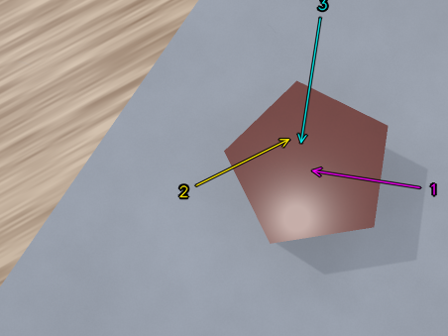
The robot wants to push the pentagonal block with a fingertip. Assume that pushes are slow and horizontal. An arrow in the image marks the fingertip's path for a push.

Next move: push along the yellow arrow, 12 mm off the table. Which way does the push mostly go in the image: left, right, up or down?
right

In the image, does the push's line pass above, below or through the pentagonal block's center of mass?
Above it

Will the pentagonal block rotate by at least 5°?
Yes
